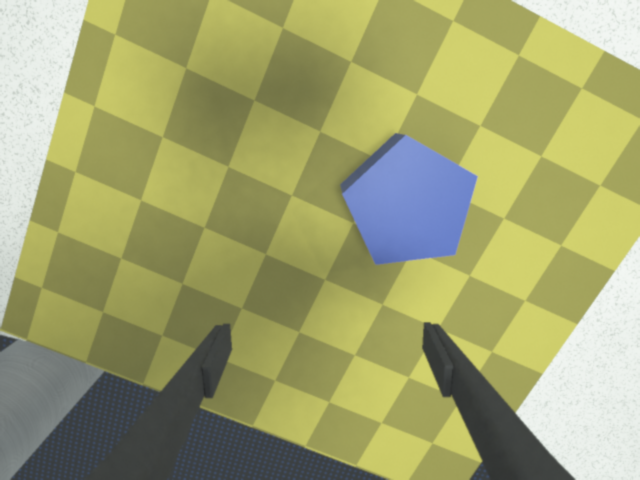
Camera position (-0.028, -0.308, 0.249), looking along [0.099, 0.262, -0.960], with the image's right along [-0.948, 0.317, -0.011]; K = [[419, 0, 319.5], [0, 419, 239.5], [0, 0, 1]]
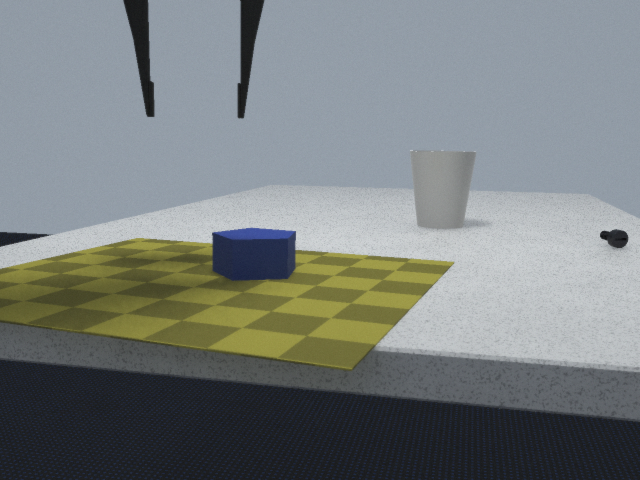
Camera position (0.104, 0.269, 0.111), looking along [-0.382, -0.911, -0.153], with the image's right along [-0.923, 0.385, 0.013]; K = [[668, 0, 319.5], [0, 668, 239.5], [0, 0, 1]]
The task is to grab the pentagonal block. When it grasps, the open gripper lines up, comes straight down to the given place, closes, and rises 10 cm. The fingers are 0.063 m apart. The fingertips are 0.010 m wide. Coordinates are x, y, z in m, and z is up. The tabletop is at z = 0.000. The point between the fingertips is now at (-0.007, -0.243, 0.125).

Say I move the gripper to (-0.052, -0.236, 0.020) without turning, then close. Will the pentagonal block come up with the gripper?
Yes
